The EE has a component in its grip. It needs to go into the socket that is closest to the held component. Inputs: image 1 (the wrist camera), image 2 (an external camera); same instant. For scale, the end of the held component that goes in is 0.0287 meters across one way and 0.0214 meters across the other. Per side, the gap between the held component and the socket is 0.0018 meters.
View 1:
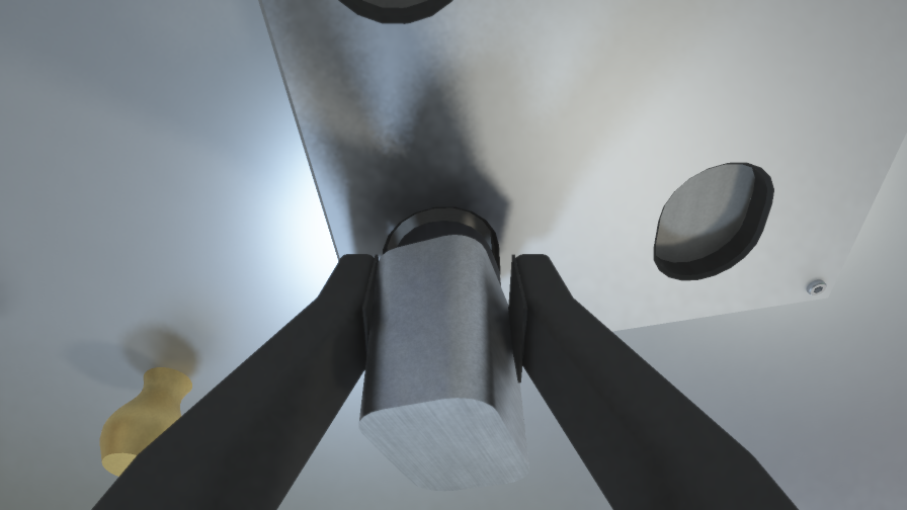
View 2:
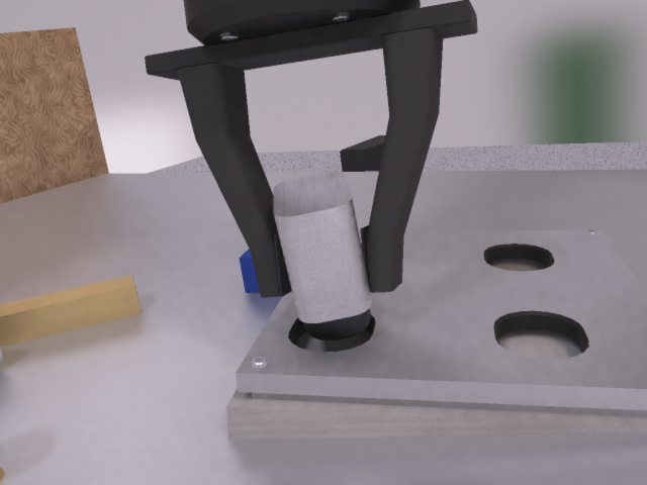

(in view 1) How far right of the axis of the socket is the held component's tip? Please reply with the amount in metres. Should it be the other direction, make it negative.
0.0014
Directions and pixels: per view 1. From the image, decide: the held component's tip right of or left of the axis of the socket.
right
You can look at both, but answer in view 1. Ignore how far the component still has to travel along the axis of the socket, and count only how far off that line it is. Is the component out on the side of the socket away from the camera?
No
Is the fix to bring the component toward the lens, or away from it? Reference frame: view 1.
Away from the lens, 2.7 mm.
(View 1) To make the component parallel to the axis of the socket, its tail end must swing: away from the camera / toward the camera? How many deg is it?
toward, 6.8°
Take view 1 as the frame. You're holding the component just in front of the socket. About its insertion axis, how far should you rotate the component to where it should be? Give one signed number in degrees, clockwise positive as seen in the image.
+13.2°
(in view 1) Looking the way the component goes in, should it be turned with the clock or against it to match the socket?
With it
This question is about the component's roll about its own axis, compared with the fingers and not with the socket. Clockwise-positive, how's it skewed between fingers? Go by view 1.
-19.0°
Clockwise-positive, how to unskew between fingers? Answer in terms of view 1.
+19.0°
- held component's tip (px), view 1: x=448, y=264
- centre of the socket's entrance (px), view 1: x=443, y=267
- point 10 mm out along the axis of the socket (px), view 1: x=447, y=296
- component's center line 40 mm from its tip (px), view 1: x=449, y=430
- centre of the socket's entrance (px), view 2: x=332, y=327
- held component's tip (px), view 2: x=337, y=318
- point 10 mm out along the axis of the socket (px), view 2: x=331, y=298
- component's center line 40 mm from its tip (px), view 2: x=313, y=204
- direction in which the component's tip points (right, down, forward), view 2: [0.19, 0.90, 0.39]
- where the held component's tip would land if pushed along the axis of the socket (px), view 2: x=338, y=324
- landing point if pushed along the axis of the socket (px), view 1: x=447, y=257
